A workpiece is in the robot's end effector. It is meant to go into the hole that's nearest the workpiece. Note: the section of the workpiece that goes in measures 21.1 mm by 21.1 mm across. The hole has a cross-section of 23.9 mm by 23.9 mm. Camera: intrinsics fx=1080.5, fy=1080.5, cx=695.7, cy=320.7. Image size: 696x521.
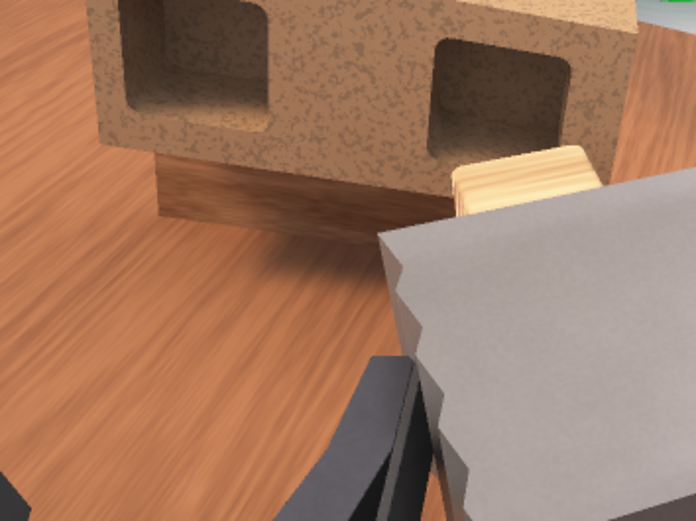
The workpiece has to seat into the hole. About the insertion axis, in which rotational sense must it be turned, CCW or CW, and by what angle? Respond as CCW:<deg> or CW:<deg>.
CW:11.5
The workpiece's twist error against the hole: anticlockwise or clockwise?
The twist error is anticlockwise.
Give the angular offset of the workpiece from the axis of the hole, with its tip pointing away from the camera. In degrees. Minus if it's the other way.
-7.2
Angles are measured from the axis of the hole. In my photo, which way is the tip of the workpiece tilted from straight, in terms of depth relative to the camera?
Toward the camera
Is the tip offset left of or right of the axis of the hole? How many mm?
6.1 mm right
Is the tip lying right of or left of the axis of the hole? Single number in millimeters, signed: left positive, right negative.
-6.1
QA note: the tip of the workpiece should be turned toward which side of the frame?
Right
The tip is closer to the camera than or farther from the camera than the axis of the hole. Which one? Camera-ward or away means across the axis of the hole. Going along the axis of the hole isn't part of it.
Farther
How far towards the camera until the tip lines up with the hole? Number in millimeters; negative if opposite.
3.0
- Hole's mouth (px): (497, 110)
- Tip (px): (520, 205)
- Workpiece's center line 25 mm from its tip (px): (567, 308)
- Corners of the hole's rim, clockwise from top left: (435, 35), (573, 59), (554, 179), (425, 158)
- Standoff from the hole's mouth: 28.2 mm
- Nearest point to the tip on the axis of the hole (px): (484, 183)
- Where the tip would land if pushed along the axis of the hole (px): (529, 131)
